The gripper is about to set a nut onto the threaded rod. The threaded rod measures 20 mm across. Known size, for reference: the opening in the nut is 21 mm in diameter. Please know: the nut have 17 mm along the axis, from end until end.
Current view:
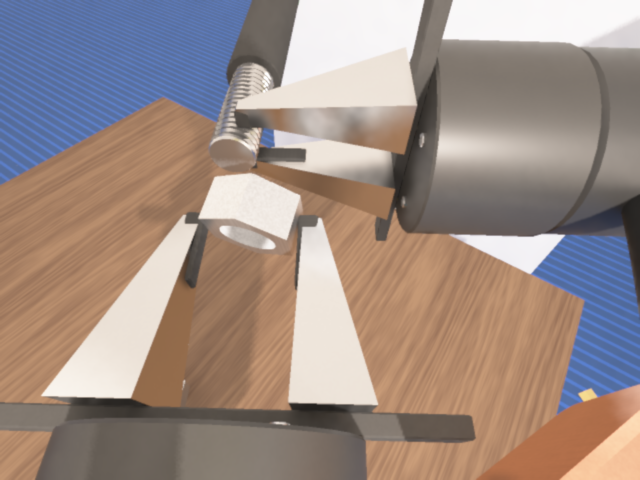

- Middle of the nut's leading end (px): [262, 197]
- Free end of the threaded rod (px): [231, 156]
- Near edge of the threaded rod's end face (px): [234, 140]
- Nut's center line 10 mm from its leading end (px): [253, 220]
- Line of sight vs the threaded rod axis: 45.9 degrees
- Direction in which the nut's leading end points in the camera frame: [0.26, -0.92, 0.31]
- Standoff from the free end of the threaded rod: 0.0197 m
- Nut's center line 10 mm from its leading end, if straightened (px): [257, 218]
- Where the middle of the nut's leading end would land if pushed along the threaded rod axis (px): [269, 160]
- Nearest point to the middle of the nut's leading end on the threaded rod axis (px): [221, 192]
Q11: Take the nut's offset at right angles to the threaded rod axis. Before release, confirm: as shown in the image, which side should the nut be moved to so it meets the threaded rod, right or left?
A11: Left
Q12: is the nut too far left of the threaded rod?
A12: no
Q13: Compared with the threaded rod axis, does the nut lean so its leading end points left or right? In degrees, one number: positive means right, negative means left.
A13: 5.9
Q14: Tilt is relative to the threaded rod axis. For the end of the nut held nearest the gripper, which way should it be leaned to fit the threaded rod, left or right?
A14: right
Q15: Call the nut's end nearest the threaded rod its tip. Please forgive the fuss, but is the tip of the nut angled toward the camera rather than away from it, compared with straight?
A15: Yes
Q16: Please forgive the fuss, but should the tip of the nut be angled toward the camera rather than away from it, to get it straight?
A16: No
